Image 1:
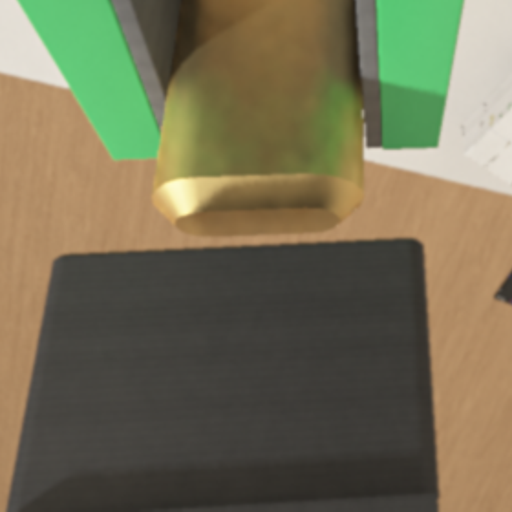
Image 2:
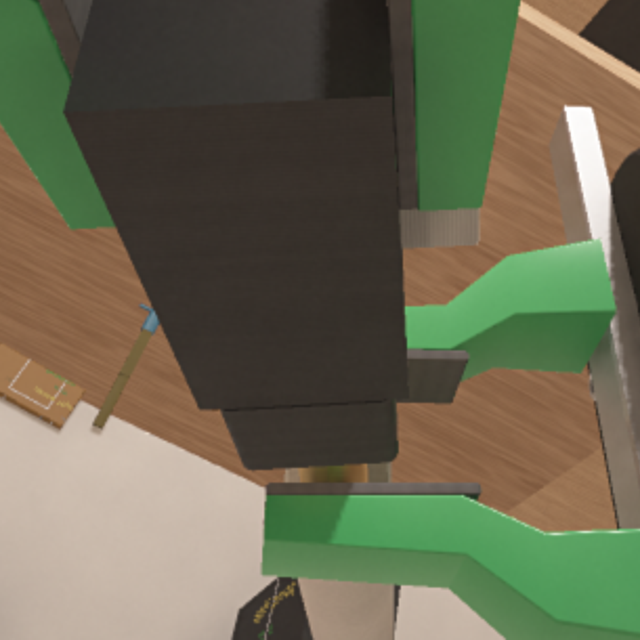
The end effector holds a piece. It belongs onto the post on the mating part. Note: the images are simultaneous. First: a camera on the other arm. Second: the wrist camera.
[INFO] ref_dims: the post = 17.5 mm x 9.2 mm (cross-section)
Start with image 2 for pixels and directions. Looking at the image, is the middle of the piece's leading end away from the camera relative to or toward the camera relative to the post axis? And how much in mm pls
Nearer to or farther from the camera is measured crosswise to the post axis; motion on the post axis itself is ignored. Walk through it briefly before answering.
Image 2: leading end at (322, 360), post at (325, 377)
Image 1: leading end at (256, 283), post at (257, 222)
Let g be the gap along the axis, d the offset away from image 2's camera, and s the offset to the right in image 2
s ≈ -0.1 mm
In image 2 it looks 2.0 mm out along the axis: 0.44 g + 0.9 d = 2.0
In image 1 it looks 4.6 mm out along the axis: 0.92 g + 0.12 d - 0.38 s = 4.6
Solving: g = 5.0 mm, d = -0.2 mm
Final answer: Toward, 0.2 mm

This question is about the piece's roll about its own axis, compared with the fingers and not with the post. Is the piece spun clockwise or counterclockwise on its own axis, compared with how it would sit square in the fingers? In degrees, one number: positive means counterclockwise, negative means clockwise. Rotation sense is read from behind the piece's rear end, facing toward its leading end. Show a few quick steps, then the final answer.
Across its leading end, its midline runs from (249, 364) to (395, 356)
Square in the fingers, that would run from (249, 364) to (395, 356)
So it's rolled about 0°
Final answer: 0

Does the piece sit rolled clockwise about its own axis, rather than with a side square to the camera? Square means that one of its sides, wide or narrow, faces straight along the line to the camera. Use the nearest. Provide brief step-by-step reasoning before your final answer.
Across its leading end, its midline runs from (249, 364) to (395, 356)
Square to the camera, that would run from (249, 378) to (393, 343)
So it's rolled about 12° clockwise
Final answer: Yes

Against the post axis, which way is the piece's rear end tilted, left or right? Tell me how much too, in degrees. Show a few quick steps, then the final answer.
Leading end at (322, 360)
50 mm back along its center line: (264, 79)
If it were straight, that would be at (286, 74)
The difference has a component of 22.6 px left
At about 12.36 px/mm, that's 22.6 / 12.36 = 1.8 mm
Its rear end leans asin(1.8 / 50) = 2° that way, so its leading end points right
Final answer: Left, 2°
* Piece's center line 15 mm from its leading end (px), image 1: (245, 499)
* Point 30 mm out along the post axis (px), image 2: (309, 243)
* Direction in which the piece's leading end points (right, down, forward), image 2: [0.02, 0.66, 0.75]
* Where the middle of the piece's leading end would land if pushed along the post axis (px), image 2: (324, 379)
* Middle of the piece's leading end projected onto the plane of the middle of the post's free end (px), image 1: (260, 223)

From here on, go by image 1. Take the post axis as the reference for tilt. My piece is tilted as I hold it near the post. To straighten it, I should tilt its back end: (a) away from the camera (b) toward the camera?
b
